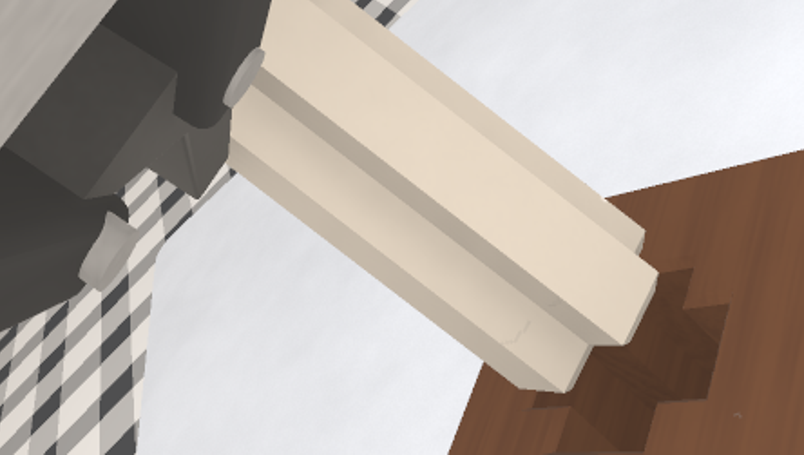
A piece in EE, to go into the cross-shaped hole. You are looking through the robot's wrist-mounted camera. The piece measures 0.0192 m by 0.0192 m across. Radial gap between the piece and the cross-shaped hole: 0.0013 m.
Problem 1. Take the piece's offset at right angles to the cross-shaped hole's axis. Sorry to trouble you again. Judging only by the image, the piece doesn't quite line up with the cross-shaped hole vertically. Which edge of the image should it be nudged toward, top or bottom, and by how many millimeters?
Bottom, 0.7 mm
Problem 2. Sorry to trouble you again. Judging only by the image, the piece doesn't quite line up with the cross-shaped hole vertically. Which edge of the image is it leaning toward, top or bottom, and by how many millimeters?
Top, 0.7 mm
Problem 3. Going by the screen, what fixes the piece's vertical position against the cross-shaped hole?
Bring it lower
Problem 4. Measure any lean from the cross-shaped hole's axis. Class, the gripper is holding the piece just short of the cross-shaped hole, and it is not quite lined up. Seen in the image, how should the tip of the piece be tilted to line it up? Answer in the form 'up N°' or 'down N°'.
down 6°
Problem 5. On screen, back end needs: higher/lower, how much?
Higher, 6°
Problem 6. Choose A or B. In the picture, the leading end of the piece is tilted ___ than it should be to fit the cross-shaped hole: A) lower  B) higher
B
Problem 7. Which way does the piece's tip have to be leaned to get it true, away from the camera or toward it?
Away
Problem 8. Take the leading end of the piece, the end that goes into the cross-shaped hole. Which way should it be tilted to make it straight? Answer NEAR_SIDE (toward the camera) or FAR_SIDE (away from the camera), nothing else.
FAR_SIDE
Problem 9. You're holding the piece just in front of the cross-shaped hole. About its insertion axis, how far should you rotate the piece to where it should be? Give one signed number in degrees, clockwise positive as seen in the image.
-14°
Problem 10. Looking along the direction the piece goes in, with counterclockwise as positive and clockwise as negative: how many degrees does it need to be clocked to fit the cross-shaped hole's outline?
14°
